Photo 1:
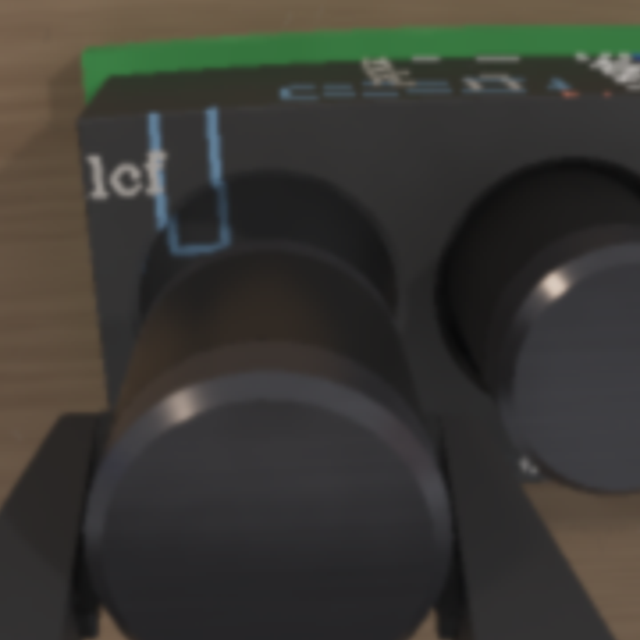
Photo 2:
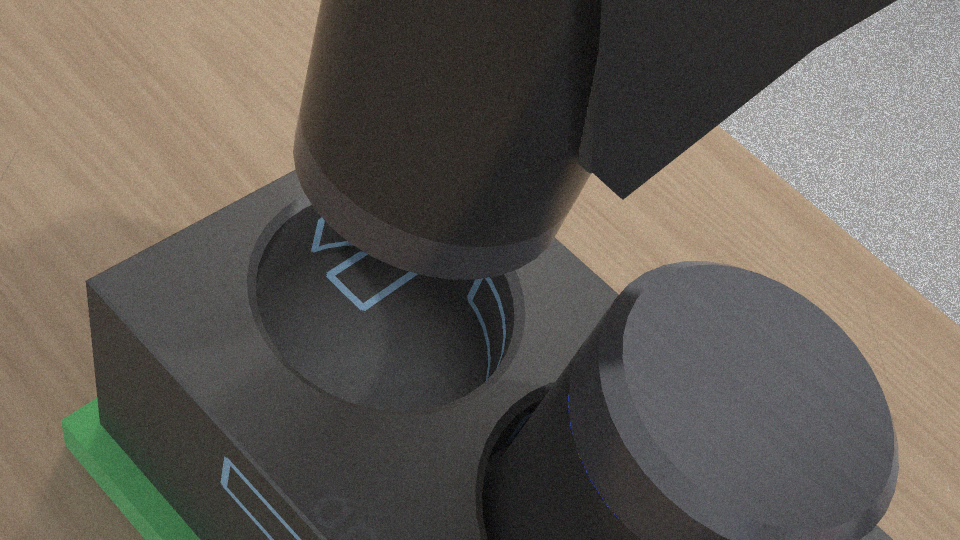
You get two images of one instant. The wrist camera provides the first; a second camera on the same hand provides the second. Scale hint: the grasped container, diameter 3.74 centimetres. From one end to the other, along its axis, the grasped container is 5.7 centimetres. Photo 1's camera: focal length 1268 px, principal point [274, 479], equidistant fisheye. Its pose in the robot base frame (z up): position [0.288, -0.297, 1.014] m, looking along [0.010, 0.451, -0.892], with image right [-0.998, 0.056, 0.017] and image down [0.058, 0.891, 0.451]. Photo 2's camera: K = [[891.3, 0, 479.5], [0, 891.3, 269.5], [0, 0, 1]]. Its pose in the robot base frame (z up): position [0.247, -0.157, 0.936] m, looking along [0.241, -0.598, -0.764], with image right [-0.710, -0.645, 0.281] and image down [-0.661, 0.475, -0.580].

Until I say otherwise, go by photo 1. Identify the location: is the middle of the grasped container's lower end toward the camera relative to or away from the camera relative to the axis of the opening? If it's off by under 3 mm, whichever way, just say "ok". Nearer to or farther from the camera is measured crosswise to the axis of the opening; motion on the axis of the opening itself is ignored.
ok
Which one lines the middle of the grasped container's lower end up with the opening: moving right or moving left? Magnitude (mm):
0 mm
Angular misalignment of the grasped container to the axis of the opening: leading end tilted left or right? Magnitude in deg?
right, 1°
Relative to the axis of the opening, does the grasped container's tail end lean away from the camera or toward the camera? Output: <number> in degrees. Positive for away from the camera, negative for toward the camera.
-2
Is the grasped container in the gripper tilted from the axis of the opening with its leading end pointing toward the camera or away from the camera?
away
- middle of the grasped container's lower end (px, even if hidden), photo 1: [269, 365]
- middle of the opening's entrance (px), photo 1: [268, 304]
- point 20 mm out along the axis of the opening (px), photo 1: [270, 349]
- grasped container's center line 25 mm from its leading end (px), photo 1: [268, 433]
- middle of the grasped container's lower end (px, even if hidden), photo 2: [430, 178]
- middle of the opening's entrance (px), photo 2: [391, 288]
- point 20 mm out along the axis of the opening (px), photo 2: [421, 208]
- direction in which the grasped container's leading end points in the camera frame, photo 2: [-0.30, 0.61, 0.74]
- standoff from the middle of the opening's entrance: 26 mm
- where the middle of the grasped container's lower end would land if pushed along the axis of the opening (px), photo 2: [390, 287]
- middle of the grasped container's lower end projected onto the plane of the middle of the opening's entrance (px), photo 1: [266, 304]
